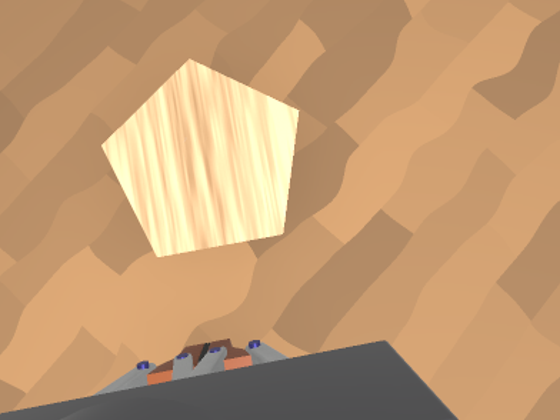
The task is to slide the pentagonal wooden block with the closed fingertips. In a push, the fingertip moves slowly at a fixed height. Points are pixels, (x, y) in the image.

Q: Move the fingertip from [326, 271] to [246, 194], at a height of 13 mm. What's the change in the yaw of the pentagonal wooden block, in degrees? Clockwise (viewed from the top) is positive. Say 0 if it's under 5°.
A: 0
